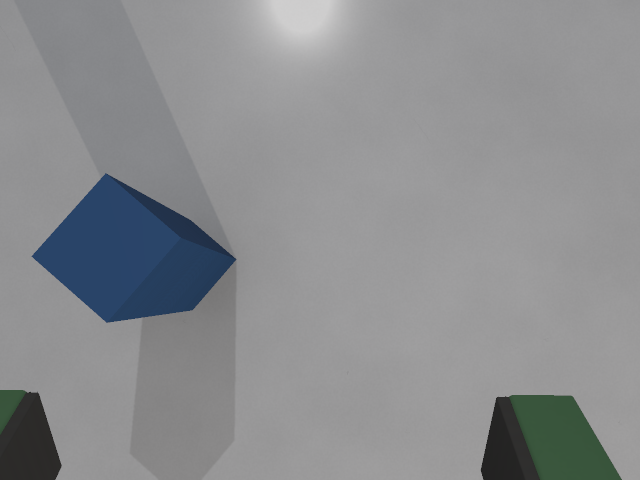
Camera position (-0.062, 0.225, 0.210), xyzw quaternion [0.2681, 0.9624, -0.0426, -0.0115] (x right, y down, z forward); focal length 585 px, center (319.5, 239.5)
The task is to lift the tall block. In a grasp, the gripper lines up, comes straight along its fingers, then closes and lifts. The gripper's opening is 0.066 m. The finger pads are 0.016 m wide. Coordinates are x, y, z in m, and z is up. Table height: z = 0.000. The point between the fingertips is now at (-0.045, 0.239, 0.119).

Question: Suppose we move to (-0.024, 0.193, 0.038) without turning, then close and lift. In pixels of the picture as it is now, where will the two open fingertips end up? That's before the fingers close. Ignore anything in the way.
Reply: (43, 265) and (267, 267)

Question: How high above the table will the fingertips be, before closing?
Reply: 0.038 m

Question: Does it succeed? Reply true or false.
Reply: true

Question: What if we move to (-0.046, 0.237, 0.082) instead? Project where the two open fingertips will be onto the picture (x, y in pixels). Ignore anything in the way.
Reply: (132, 379) and (439, 382)

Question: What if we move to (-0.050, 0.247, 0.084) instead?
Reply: (168, 412) and (483, 415)

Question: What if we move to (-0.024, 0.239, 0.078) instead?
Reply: (56, 434) and (356, 437)
